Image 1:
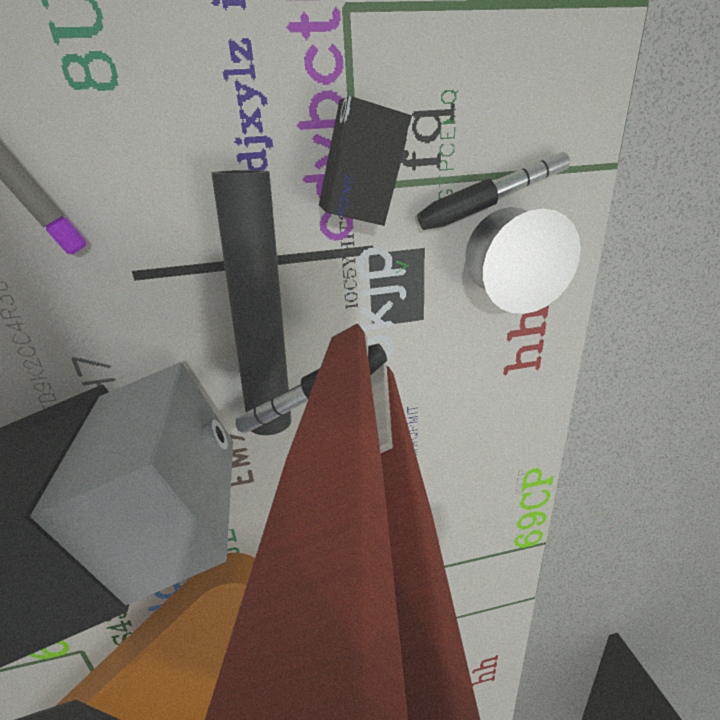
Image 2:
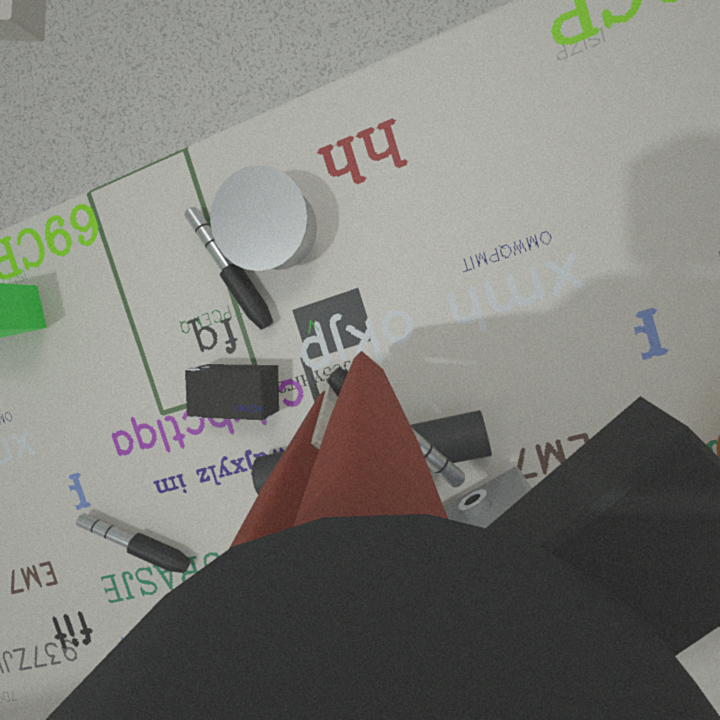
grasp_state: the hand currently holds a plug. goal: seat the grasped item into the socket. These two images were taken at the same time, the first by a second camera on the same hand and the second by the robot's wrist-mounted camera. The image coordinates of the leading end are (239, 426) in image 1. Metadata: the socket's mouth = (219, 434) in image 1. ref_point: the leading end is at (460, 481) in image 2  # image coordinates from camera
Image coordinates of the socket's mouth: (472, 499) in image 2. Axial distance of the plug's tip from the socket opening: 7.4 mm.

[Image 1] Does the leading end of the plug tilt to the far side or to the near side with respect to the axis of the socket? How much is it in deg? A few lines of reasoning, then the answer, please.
If it were straight, the plug would be seen about 75° from end-on
It's seen about 56° from end-on
Its back end leans 75 - 56 = 19° to the near side, so its leading end points to the far side
So: far side, 19 degrees
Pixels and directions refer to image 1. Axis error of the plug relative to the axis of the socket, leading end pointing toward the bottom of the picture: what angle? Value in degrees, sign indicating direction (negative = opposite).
+4
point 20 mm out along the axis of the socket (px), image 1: (272, 411)
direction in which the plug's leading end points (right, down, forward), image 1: [-0.85, 0.44, 0.29]
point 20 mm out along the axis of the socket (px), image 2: (439, 451)
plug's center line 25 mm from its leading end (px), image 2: (407, 437)
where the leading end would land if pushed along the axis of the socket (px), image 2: (472, 499)
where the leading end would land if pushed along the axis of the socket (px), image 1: (219, 434)
